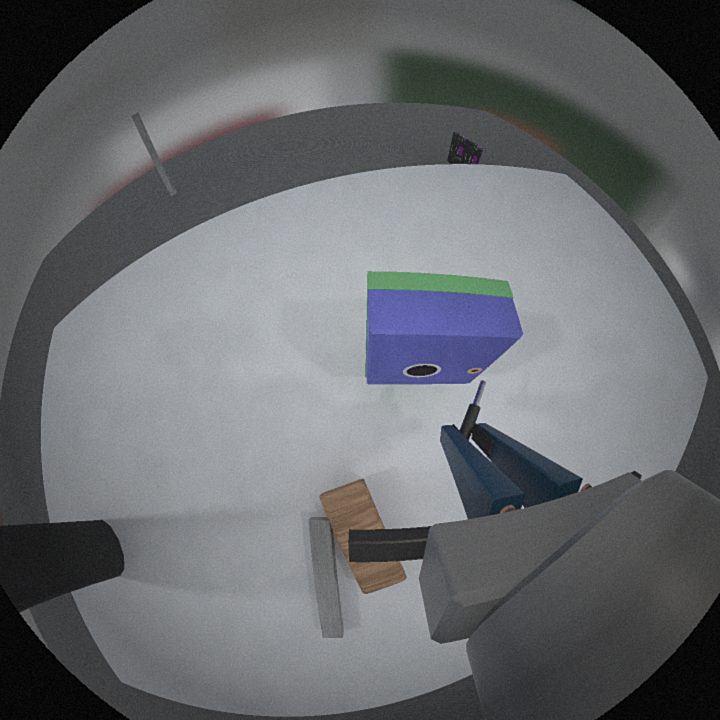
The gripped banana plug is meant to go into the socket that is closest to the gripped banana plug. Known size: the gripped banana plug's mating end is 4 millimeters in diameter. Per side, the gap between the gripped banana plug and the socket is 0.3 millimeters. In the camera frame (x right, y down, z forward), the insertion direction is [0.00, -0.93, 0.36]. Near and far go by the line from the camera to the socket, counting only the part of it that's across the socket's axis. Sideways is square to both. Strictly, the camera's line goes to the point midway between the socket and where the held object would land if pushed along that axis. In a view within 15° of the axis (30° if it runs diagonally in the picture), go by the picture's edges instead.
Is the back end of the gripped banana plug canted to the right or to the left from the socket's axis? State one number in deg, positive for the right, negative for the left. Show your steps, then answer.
Leading end at (483, 381)
30 mm back along its center line: (468, 424)
If it were straight, that would be at (489, 429)
The difference has a component of 20.4 px to the left
At about 1.66 px/mm, that's 20.4 / 1.66 = 12.3 mm
Its back end leans asin(12.3 / 30) = 24° that way, so its leading end points to the right
So: -24
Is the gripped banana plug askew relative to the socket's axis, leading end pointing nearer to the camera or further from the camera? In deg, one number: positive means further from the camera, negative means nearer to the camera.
+14
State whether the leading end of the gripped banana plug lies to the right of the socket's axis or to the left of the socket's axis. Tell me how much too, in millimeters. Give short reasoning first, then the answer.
Leading end at (483, 381), socket at (474, 370)
Gap along the axis ≈ 7.1 mm
Pushed straight in, it lands at (481, 370)
Its miss has a component of 7.2 px to the right
Scale that way ≈ 1.55 px/mm
Offset = 7.2 / 1.55 = 4.6 mm
So: 4.6 mm right
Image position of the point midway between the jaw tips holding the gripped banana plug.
(462, 431)
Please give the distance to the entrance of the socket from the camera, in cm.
16.9 cm
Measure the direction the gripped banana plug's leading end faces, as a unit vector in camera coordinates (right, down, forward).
[0.47, -0.82, 0.34]
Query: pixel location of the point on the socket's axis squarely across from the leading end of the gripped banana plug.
(476, 381)
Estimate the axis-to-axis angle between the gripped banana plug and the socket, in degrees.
28
